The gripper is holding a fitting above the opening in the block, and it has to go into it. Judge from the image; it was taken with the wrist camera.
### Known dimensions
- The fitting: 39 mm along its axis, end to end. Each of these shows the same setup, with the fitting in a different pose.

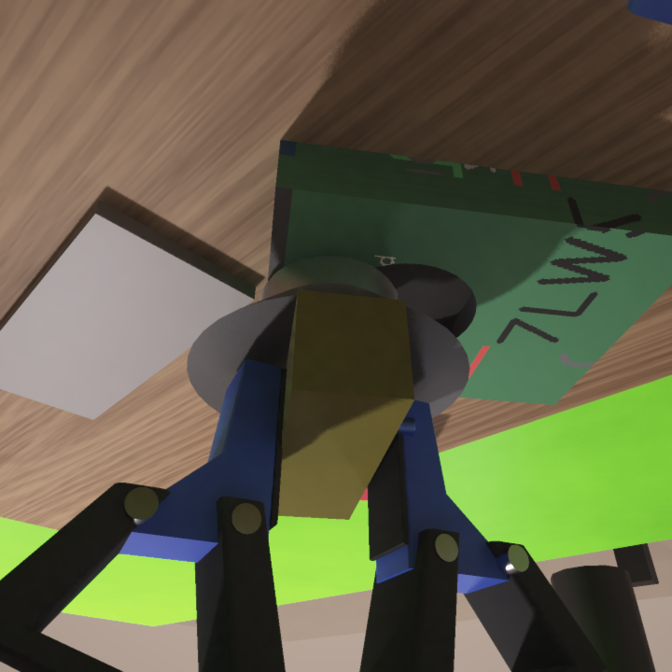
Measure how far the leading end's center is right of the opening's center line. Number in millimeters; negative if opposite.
-15.6

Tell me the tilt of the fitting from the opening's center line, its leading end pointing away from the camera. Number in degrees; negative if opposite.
0

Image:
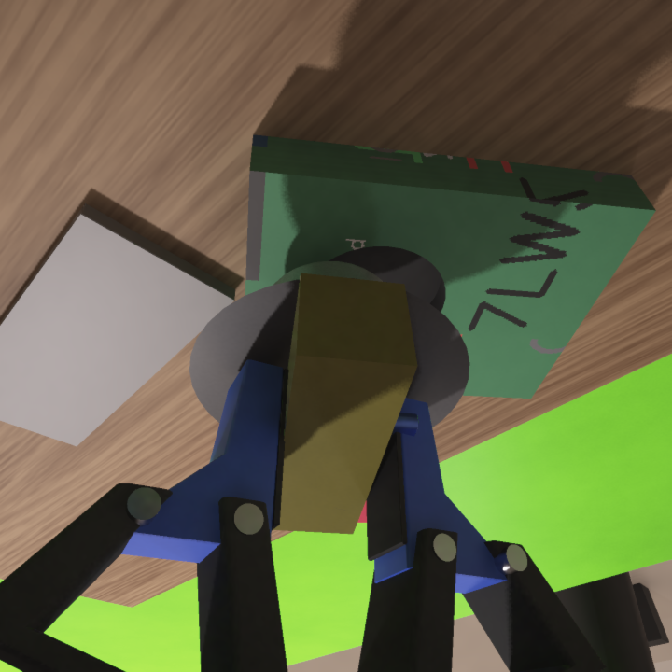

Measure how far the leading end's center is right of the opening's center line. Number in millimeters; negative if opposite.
-10.3

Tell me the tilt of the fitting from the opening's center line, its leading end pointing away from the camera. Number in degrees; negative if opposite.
2

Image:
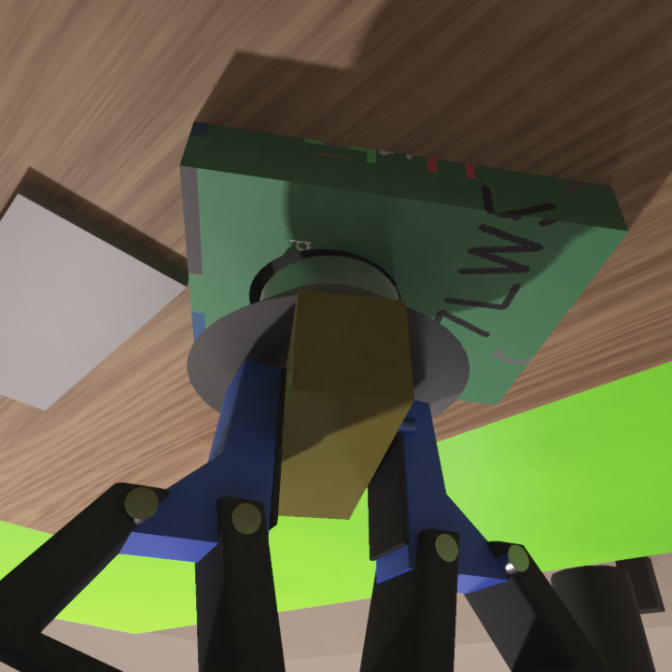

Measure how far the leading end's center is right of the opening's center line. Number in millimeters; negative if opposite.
1.1

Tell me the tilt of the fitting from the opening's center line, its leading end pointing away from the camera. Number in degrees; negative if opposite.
-1

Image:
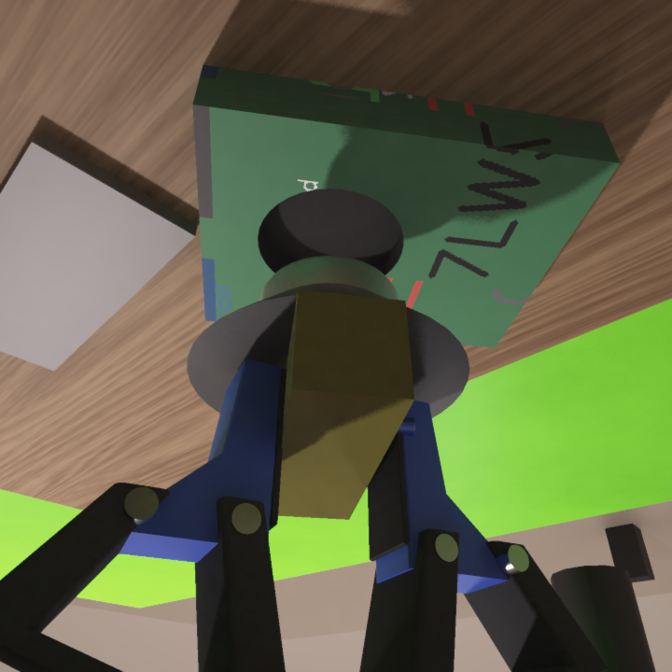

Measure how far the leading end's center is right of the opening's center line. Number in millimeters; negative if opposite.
0.0

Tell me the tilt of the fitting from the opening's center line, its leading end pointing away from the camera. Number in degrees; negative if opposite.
0

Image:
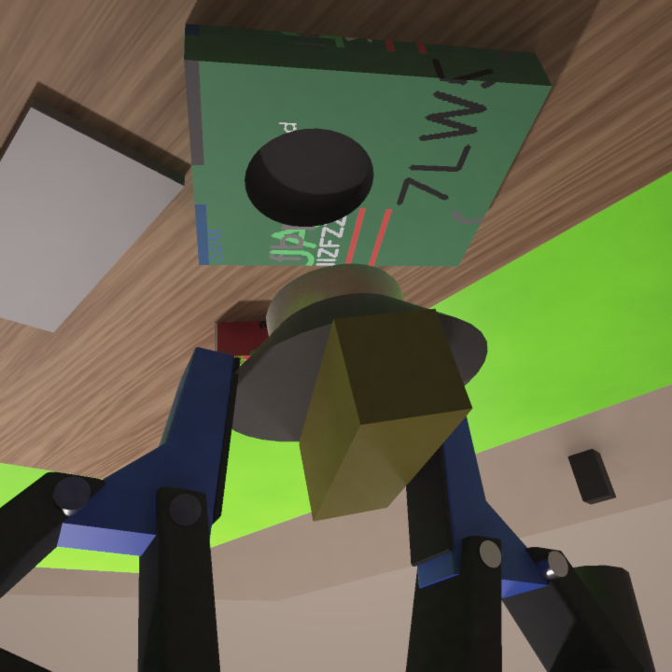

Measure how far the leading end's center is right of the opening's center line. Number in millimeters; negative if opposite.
1.6

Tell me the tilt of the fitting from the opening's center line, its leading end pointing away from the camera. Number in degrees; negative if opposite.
-2

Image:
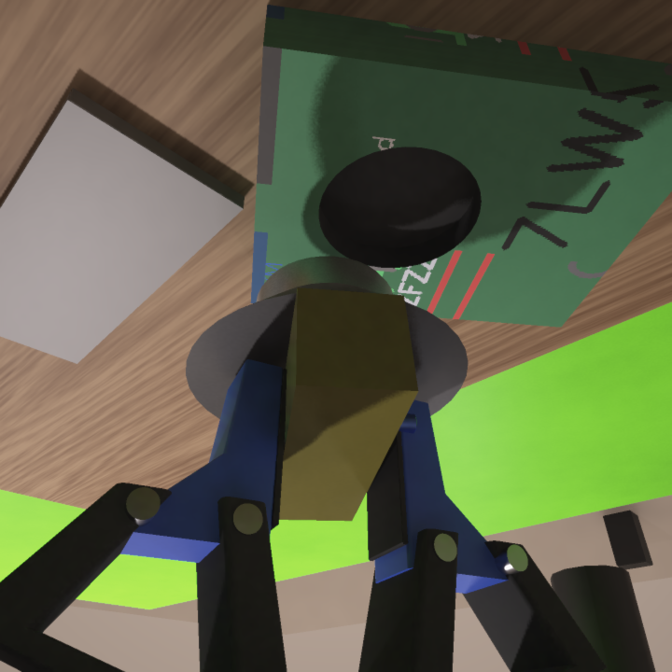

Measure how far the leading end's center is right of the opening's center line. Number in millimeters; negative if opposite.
-17.1

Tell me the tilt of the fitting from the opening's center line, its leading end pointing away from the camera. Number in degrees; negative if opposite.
2

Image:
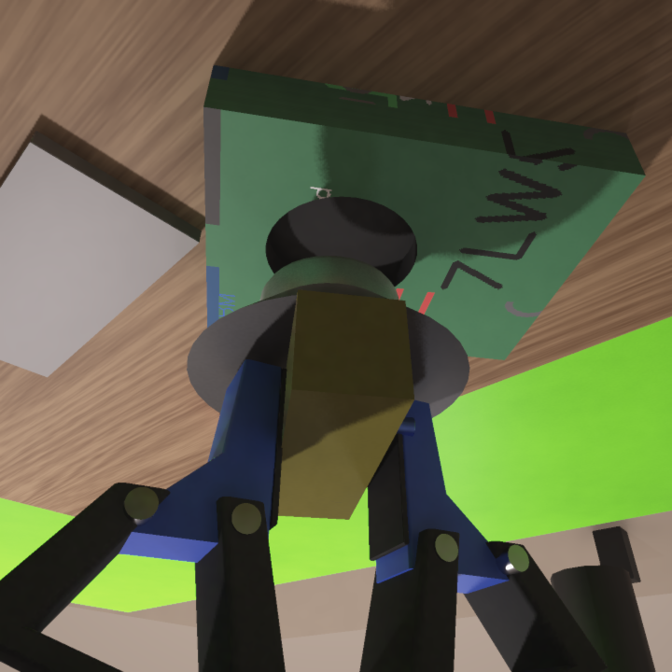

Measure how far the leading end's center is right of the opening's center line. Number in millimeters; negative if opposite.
-2.5

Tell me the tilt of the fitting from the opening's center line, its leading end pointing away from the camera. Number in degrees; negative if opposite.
0

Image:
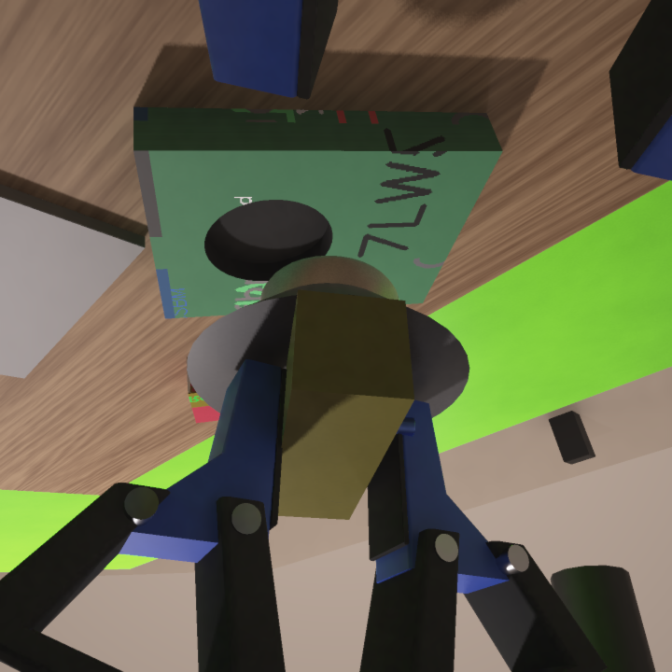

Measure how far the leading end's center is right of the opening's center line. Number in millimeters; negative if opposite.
12.1

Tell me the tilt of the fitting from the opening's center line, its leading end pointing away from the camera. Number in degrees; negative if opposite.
7
